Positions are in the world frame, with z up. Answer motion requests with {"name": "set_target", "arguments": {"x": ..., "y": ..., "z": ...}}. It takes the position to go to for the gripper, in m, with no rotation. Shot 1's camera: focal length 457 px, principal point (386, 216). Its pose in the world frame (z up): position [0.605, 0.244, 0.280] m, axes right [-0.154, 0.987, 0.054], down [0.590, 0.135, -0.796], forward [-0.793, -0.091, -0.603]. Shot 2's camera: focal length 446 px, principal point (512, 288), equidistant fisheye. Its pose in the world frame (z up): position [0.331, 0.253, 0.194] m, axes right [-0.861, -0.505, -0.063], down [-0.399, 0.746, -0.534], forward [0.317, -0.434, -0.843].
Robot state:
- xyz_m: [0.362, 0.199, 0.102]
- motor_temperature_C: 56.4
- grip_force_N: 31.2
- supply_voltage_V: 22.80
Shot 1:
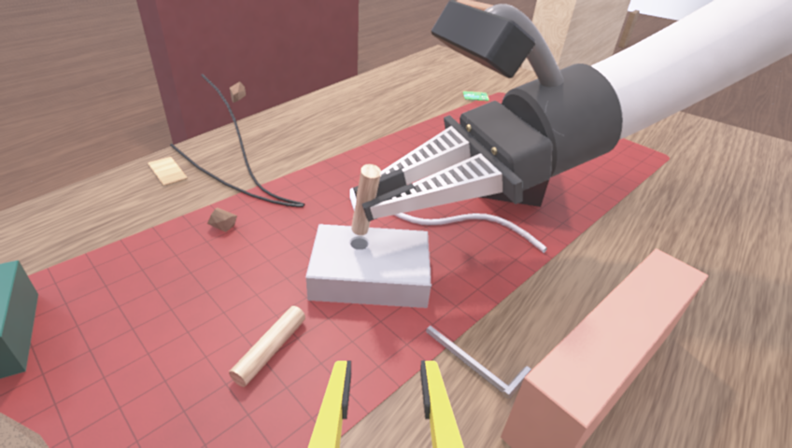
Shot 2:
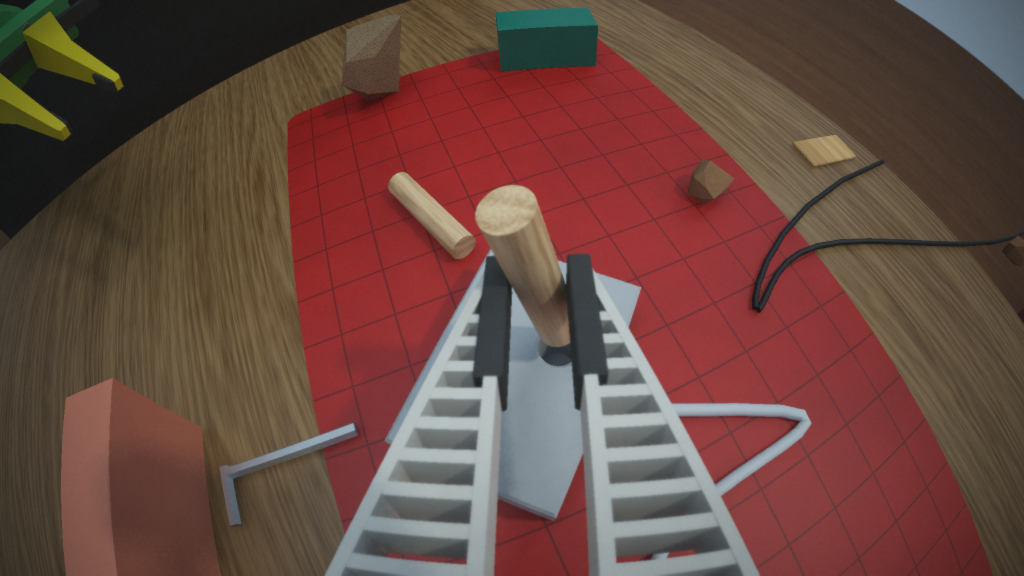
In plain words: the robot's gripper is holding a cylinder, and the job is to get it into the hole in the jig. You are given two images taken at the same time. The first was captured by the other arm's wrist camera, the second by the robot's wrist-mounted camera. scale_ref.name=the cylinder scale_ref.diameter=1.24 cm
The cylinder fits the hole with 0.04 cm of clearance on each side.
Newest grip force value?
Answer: 31.2 N
